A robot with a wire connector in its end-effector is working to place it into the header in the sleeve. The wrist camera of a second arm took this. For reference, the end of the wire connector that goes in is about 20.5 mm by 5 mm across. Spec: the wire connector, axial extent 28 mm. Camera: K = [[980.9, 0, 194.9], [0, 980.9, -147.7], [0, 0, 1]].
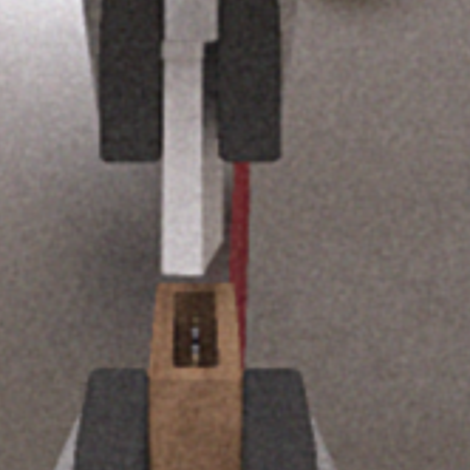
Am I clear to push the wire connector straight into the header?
No. Swing the wire connector's tail end 8° toward the camera, pivoting on its leading end. Twist it 9° counterclockwise, as seen from its tail end. Shift the wire connector 5 mm toward the camera. Then push it straight in.

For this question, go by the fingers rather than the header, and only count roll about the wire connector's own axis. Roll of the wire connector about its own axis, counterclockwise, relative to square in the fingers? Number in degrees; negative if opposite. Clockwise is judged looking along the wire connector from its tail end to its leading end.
-9

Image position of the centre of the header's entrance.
(195,326)

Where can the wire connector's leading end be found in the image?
(194,256)

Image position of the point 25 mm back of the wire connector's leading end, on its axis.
(195,65)

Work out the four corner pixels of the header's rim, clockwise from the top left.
(174,291), (215,291), (219,367), (171,367)

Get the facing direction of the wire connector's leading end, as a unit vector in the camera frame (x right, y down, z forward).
[0.00, 0.99, -0.17]

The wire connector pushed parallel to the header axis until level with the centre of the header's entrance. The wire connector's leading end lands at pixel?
(194,309)

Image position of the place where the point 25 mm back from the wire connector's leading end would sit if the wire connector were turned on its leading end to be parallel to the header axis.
(194,69)
